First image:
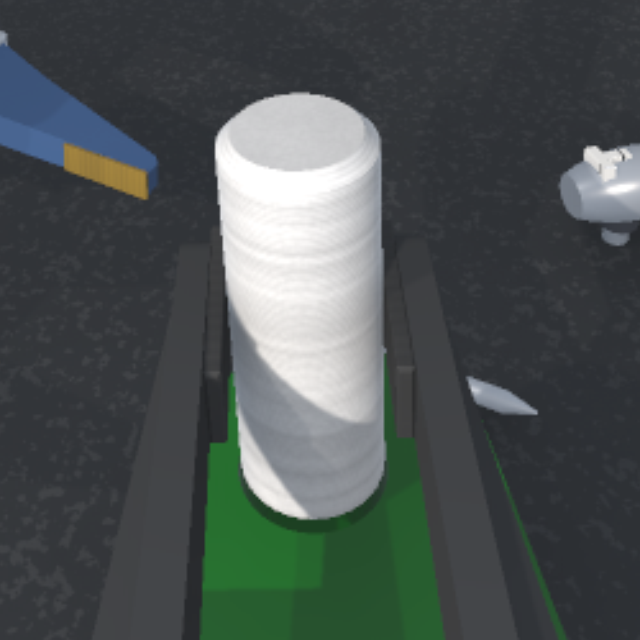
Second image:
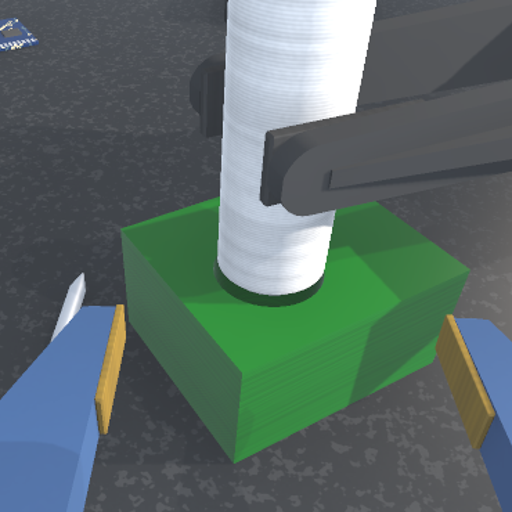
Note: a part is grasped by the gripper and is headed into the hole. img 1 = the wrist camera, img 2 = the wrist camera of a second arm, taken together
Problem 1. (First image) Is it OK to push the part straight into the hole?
Yes. It's lined up and straight, so slide it straight in.
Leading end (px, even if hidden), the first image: (313, 464)
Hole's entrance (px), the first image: (312, 465)
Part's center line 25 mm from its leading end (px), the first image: (306, 337)
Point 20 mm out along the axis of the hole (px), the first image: (307, 365)
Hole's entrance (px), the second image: (268, 269)
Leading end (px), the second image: (270, 266)
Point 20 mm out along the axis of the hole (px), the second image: (278, 183)
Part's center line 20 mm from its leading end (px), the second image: (280, 180)
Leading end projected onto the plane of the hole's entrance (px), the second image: (269, 268)
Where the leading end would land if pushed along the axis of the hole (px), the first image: (313, 467)
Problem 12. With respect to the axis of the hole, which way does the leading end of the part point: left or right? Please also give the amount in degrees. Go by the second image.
0 degrees
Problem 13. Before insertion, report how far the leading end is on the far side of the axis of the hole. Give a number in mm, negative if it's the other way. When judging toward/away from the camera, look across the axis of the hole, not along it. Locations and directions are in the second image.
0
